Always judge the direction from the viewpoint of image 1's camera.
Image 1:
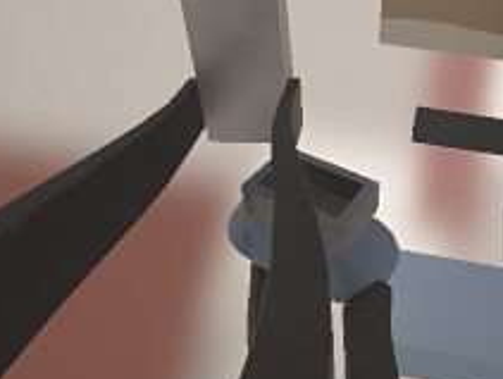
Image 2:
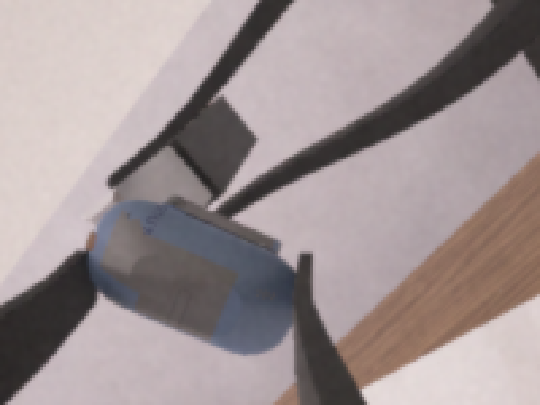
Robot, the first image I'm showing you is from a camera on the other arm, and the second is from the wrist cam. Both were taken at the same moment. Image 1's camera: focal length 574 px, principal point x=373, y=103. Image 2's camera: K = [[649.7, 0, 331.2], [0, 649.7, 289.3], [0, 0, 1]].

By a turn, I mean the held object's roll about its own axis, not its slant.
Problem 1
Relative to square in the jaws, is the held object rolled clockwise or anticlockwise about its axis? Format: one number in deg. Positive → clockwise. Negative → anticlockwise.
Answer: -24
